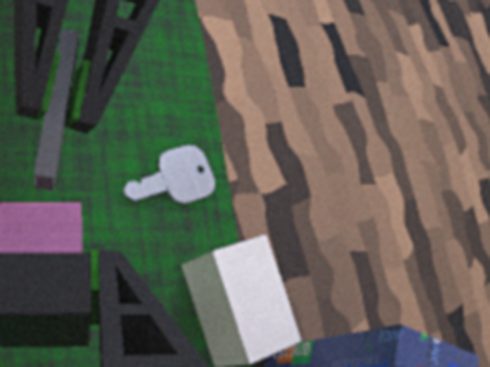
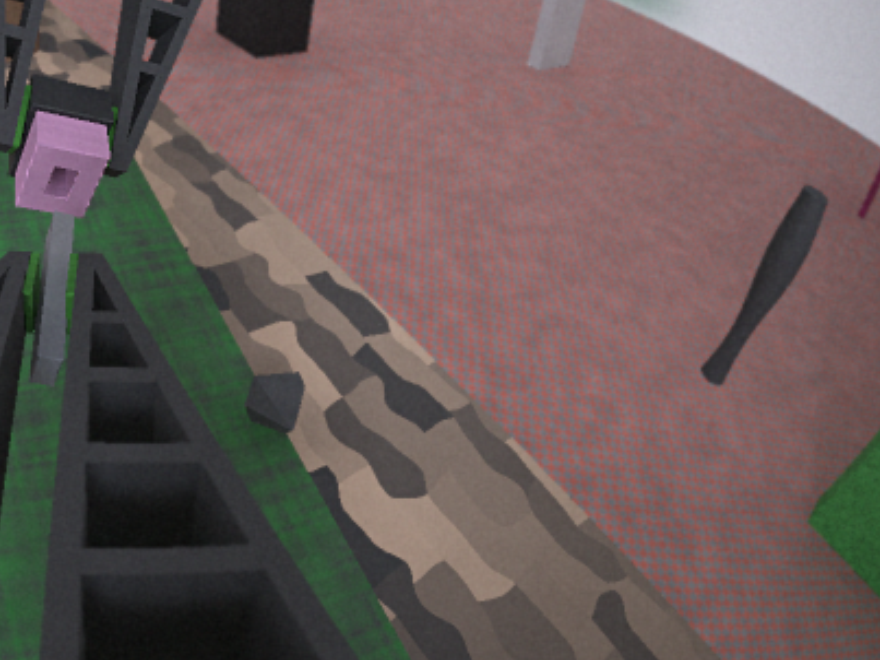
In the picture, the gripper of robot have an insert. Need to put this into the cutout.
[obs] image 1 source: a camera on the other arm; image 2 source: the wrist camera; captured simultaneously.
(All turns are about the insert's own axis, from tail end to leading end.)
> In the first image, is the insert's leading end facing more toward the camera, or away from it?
Toward
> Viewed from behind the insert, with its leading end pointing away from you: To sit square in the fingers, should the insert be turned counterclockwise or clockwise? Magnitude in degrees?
Counterclockwise, 15°
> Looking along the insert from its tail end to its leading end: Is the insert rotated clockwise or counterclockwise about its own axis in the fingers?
Clockwise
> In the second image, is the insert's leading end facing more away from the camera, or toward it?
Away
